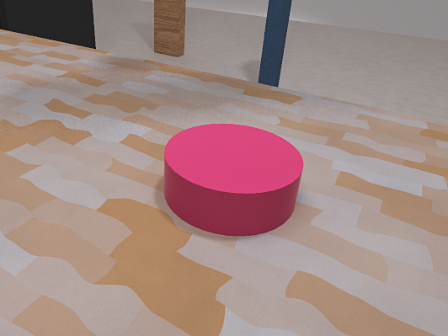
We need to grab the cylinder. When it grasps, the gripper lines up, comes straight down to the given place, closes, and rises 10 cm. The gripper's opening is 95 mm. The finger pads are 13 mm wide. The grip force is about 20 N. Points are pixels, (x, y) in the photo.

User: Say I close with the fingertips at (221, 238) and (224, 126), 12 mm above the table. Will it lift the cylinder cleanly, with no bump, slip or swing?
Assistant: Yes
